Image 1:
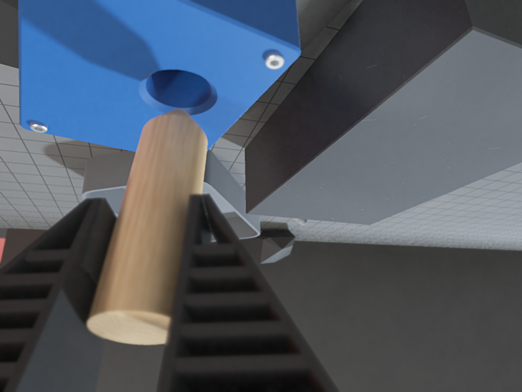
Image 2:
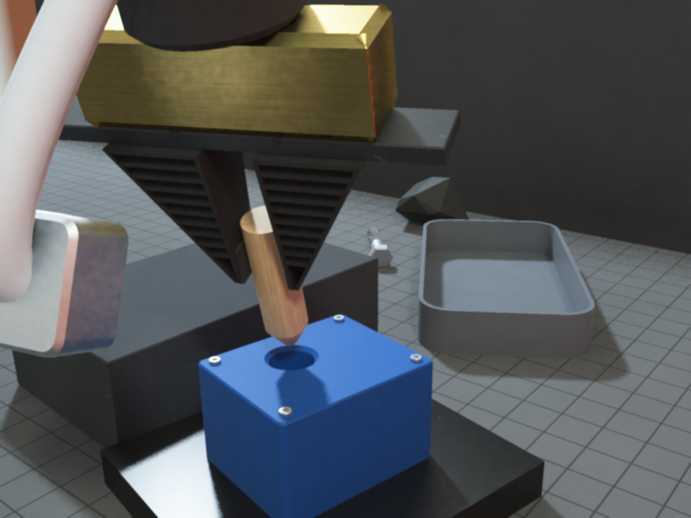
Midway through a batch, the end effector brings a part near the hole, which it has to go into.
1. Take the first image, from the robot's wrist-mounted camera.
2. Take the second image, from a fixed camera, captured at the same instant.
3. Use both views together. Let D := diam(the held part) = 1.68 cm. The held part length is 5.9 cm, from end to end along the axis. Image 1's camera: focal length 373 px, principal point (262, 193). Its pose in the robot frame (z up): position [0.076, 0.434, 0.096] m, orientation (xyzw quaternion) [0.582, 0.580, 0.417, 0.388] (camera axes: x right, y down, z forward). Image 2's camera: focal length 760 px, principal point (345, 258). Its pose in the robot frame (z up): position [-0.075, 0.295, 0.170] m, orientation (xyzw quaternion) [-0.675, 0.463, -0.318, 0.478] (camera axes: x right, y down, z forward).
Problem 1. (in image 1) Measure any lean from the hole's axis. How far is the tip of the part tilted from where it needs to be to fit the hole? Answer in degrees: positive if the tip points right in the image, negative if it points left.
+5°
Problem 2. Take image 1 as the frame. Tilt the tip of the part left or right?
Left
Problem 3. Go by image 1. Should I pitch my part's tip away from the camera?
No.
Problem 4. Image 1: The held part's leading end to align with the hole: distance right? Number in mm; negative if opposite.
-1
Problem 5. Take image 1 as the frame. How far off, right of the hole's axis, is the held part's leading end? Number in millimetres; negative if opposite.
1
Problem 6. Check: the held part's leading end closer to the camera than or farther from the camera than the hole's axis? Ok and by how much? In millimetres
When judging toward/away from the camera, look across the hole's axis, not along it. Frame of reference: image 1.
0 mm
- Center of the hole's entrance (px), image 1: (179, 94)
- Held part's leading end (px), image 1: (179, 115)
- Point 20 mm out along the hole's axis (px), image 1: (175, 158)
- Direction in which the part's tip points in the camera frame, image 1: [-0.01, -0.77, 0.63]
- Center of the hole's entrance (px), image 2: (291, 357)
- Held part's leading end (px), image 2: (290, 341)
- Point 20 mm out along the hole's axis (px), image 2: (289, 310)
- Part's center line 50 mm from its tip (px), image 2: (268, 239)
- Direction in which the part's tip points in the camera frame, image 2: [0.11, 0.78, 0.61]
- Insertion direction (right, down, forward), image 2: [0.01, 0.94, 0.34]
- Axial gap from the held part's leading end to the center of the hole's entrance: 7 mm
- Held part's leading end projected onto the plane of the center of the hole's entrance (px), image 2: (291, 356)
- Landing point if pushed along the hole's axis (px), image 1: (180, 95)
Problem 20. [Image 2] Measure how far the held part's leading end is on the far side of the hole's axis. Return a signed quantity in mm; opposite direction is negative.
1
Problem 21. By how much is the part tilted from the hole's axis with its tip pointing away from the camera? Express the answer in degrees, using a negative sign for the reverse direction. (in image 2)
18
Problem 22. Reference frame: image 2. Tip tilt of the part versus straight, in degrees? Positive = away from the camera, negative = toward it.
+18°
